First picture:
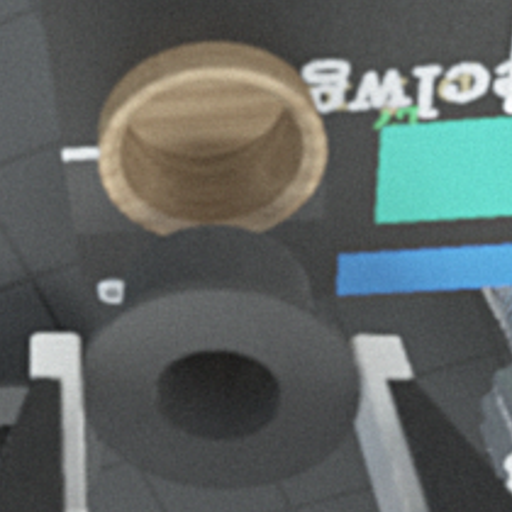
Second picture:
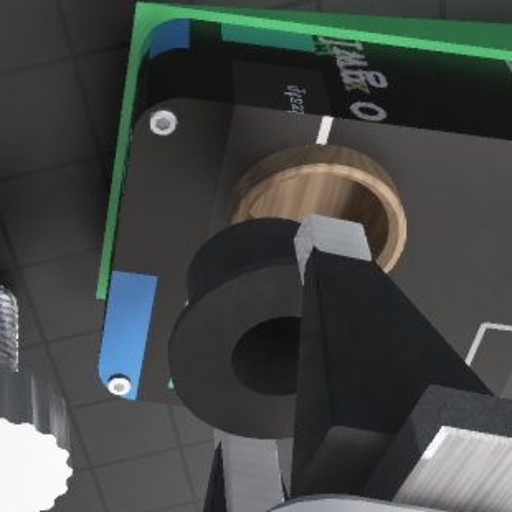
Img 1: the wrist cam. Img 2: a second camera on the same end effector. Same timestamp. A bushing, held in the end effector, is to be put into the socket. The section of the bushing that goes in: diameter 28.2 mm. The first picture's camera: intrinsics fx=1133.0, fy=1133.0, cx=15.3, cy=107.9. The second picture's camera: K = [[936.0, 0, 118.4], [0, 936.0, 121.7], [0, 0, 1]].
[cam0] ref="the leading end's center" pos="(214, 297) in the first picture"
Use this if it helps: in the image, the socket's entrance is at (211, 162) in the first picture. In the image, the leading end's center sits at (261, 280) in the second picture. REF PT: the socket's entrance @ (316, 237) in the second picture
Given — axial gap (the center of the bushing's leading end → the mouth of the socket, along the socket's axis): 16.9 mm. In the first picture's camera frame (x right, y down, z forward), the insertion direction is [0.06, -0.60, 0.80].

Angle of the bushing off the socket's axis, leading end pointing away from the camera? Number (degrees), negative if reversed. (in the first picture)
5.6
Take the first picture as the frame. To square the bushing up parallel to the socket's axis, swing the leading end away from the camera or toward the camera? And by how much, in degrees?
Toward, 5.6 degrees
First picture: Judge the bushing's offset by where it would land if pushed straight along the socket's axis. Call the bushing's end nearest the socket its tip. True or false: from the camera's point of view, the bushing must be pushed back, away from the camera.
False
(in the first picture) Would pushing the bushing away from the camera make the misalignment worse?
Yes
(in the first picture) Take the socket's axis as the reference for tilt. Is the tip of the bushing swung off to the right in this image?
Yes.
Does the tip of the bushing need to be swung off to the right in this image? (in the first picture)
No.
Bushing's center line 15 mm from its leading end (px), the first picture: (216, 368)
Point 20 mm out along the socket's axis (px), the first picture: (223, 251)
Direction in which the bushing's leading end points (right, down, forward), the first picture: [0.13, -0.53, 0.84]
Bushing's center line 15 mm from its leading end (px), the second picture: (277, 336)
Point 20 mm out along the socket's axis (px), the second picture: (330, 306)
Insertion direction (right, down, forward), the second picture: [0.06, -0.52, 0.85]
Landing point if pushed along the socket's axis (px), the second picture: (256, 224)
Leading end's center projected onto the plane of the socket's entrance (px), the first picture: (206, 221)
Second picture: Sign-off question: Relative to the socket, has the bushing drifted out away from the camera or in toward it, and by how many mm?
In toward the camera, 5.3 mm
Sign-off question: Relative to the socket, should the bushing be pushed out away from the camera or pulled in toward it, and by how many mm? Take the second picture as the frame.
Out away from the camera, 5.3 mm
